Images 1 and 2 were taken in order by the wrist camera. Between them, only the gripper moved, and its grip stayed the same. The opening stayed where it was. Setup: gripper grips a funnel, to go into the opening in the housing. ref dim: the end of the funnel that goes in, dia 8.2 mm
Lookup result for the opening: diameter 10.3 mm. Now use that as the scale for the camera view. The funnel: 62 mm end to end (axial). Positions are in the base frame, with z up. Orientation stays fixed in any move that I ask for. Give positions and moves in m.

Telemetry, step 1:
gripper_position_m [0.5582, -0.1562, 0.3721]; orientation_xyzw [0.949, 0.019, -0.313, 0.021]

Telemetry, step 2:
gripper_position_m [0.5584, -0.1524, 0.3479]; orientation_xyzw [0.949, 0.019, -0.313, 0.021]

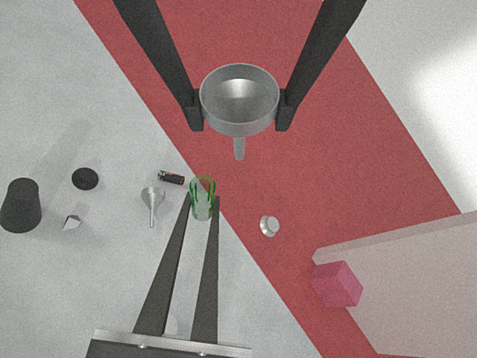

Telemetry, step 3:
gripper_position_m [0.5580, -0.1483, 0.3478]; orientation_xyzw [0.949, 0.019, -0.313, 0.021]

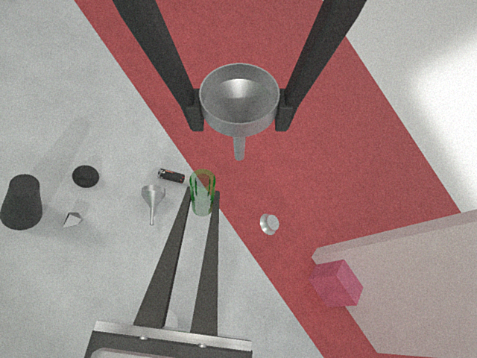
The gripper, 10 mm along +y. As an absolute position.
[0.5580, -0.1383, 0.3478]
